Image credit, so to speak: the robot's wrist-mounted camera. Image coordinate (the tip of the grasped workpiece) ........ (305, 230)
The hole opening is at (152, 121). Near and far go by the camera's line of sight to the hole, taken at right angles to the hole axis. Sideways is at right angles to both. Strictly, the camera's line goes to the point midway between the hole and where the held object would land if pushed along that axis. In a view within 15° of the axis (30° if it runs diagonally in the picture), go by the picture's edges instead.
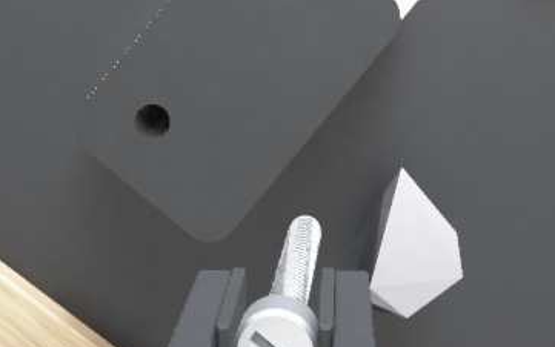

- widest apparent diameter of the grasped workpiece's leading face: 31 px
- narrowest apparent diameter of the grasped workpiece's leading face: 30 px
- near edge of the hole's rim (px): (159, 105)
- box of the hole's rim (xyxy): [134, 104, 170, 139]
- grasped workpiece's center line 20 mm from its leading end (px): (293, 278)
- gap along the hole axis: 10.2 mm
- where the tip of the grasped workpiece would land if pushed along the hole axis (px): (307, 211)
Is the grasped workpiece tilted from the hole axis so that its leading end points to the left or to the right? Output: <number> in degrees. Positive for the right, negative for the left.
3
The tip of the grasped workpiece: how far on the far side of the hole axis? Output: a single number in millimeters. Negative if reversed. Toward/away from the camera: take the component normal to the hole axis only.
3.7
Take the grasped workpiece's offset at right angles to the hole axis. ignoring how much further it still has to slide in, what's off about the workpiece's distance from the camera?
it's too far
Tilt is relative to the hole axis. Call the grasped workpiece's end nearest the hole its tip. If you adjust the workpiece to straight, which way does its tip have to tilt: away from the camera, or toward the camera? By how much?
Away from the camera, 2 degrees
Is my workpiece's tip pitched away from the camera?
No.
